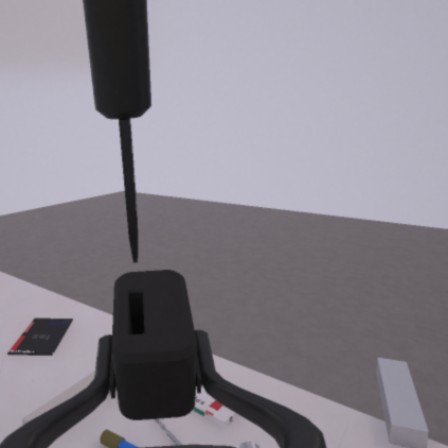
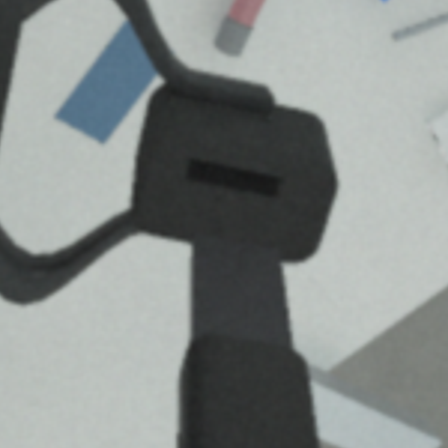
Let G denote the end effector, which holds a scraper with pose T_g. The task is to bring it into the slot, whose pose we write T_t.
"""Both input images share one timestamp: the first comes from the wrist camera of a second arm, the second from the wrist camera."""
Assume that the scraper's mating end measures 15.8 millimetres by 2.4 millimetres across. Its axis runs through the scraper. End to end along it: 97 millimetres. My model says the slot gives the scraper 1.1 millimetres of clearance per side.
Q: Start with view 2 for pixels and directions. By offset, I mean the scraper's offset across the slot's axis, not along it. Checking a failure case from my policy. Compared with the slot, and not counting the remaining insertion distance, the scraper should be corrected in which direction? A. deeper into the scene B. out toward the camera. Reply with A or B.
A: B
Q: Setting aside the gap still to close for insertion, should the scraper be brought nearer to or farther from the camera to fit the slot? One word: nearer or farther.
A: nearer
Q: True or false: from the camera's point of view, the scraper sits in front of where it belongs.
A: False
